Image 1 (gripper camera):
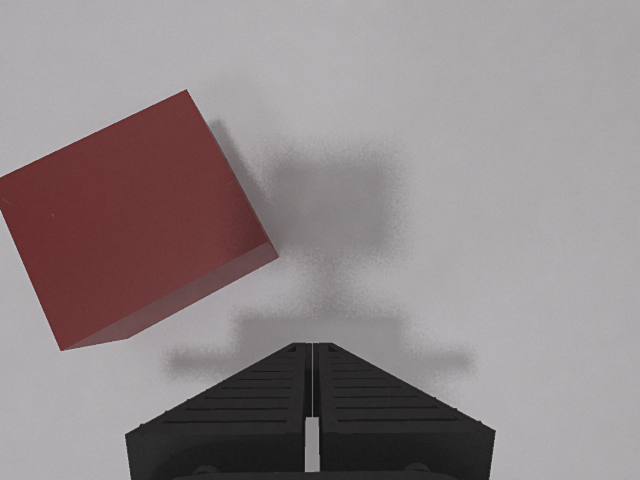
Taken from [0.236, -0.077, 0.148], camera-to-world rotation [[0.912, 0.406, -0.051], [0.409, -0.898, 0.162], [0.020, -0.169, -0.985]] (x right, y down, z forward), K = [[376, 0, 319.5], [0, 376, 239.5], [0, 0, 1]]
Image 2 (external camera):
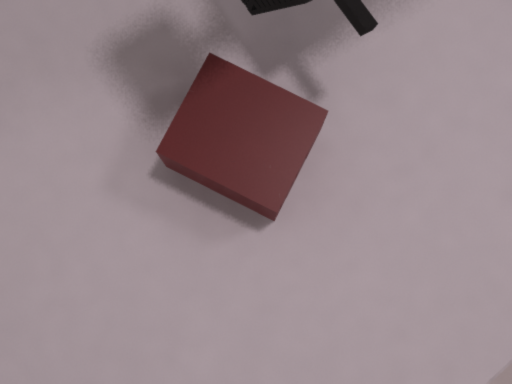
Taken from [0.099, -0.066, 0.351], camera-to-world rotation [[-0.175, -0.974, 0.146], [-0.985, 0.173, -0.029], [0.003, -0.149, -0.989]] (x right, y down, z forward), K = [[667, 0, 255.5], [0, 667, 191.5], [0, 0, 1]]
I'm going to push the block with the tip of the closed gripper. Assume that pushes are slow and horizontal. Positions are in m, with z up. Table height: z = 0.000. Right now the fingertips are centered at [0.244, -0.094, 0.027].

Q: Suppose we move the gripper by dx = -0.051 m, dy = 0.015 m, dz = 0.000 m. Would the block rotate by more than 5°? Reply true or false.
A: false
